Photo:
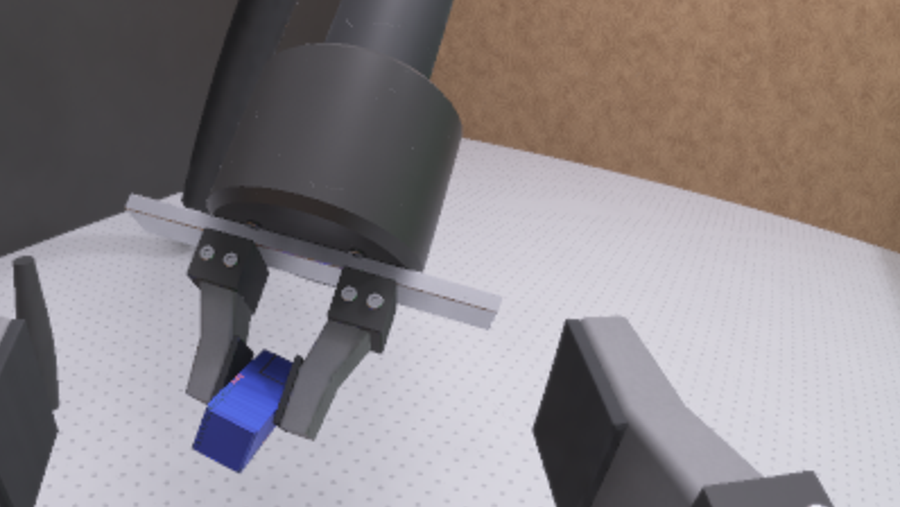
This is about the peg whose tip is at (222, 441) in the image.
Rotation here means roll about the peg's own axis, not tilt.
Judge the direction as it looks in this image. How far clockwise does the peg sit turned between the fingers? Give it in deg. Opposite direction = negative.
9.5
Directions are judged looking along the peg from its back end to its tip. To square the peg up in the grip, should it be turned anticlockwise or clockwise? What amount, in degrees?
Clockwise, 9.5°
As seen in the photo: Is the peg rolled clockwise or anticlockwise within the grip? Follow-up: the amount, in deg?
Clockwise, 9.5°
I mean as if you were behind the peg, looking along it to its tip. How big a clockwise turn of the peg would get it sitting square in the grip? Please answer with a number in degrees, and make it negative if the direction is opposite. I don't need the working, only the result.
9.5
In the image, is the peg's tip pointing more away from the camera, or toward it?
Toward
